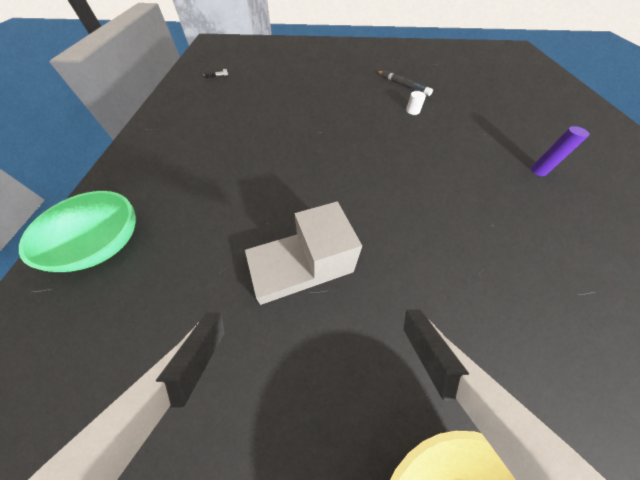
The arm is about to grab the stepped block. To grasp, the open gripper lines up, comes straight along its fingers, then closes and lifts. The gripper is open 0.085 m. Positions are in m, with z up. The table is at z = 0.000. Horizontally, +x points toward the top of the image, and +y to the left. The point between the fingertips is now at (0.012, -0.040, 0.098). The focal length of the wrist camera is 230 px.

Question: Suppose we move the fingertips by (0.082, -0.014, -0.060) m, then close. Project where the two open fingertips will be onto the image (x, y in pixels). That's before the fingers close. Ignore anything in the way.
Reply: (283, 242) and (379, 241)

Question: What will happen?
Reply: It's held firmly, and lifts cleanly.

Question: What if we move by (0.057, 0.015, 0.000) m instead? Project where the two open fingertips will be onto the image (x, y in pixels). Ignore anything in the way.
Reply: (219, 224) and (360, 223)

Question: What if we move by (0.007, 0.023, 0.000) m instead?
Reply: (179, 306) and (355, 304)

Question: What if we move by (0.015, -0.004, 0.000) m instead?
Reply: (237, 292) and (405, 290)

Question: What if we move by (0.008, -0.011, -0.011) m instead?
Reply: (254, 312) and (414, 310)

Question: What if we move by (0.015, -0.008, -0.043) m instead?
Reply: (263, 314) and (391, 312)

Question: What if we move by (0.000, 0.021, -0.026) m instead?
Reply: (202, 334) and (353, 331)

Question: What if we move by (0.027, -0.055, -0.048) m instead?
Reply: (333, 300) and (451, 298)
